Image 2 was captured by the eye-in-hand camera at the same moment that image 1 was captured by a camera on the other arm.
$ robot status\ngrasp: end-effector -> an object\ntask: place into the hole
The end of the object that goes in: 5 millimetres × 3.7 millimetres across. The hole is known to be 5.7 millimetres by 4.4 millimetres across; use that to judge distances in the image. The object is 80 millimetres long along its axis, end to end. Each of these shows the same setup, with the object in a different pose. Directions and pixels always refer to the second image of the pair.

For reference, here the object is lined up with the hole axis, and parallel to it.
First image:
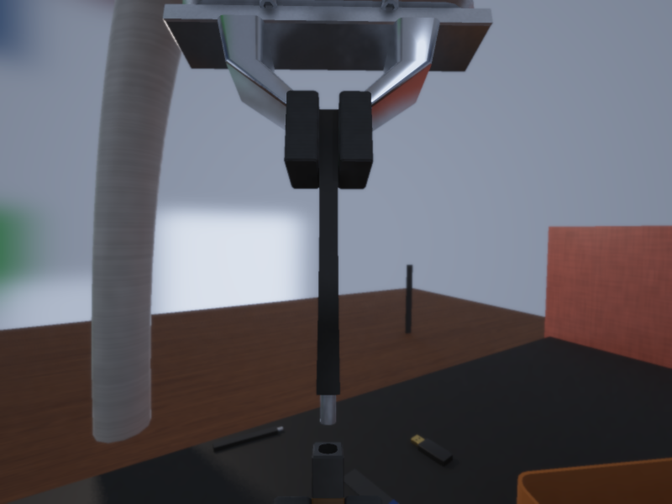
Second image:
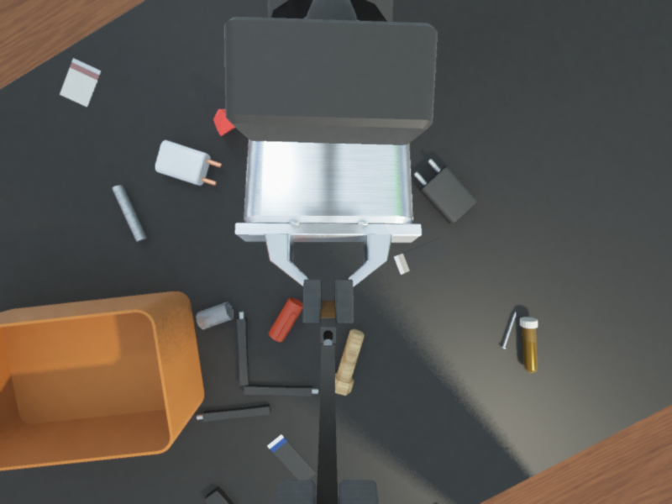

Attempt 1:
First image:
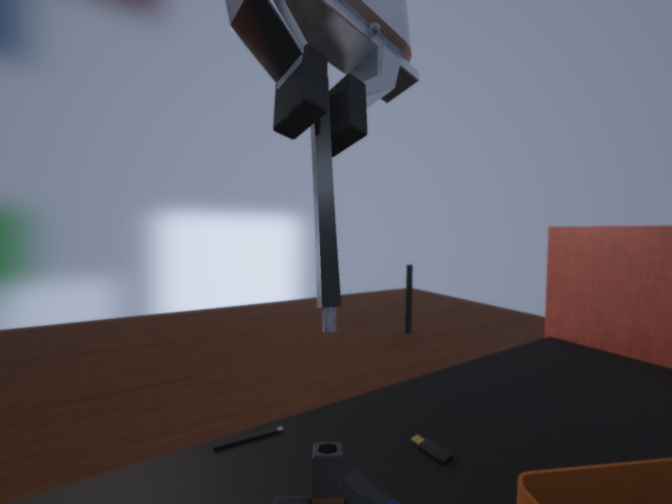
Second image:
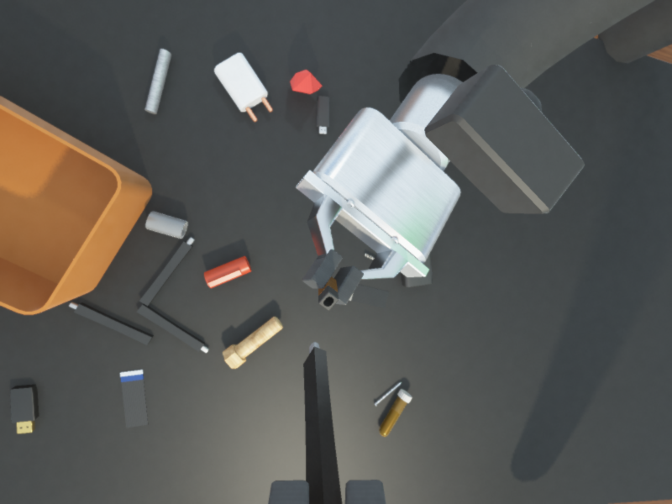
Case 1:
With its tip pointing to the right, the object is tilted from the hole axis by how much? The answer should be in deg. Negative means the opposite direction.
-3
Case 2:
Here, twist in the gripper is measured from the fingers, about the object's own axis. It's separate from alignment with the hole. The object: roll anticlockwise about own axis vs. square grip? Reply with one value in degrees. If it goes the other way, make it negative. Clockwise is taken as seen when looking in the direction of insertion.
-29
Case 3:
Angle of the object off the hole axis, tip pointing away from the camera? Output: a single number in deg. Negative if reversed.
-2
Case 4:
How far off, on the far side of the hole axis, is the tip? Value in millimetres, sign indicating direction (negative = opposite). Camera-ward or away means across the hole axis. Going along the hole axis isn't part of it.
8

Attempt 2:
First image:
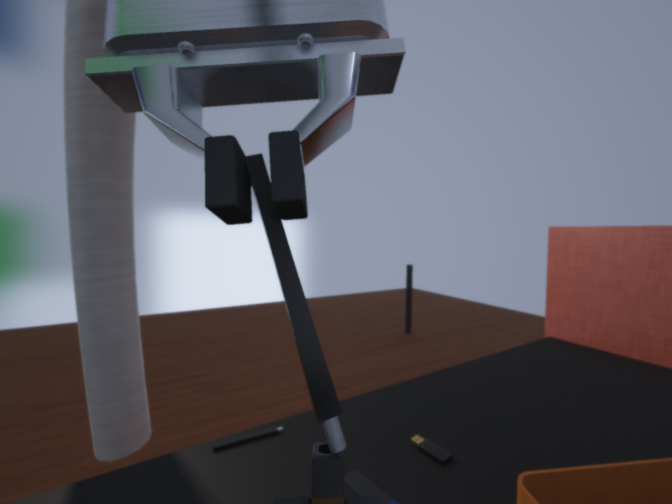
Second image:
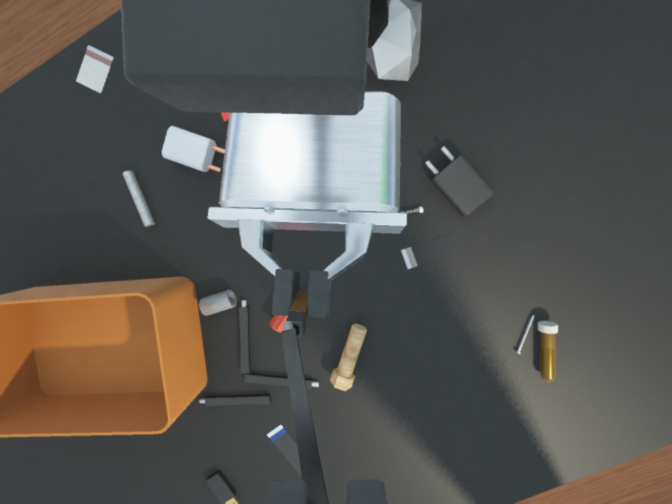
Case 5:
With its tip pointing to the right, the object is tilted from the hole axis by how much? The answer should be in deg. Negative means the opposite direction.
-20
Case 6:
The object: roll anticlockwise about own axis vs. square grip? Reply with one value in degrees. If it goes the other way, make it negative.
7
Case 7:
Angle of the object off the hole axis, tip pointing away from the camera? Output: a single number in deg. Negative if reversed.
-3
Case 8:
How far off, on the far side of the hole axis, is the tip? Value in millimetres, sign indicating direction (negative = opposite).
-2

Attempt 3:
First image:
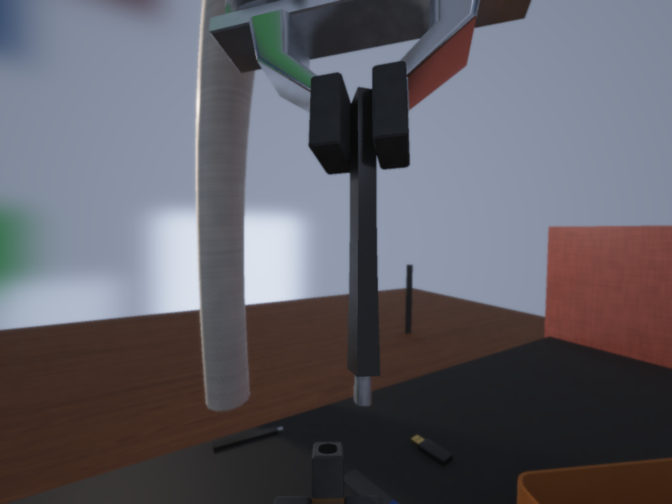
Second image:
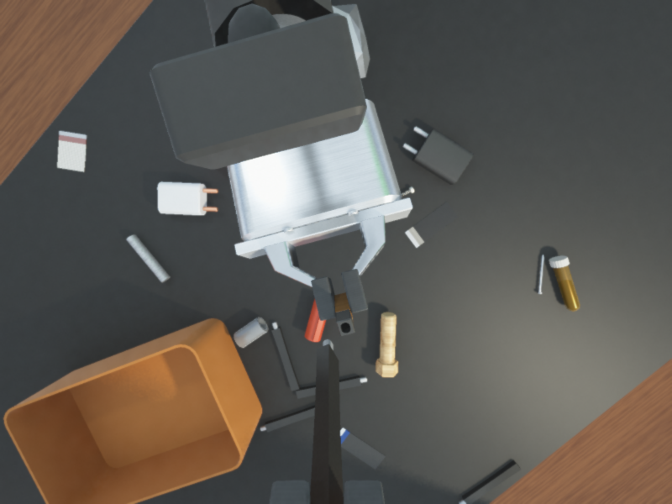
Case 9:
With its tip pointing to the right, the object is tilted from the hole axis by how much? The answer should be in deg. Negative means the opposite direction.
1
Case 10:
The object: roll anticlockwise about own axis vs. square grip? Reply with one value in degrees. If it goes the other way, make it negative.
26
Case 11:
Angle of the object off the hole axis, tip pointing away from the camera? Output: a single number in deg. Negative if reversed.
1
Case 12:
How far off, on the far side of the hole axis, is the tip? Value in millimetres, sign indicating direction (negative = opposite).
0
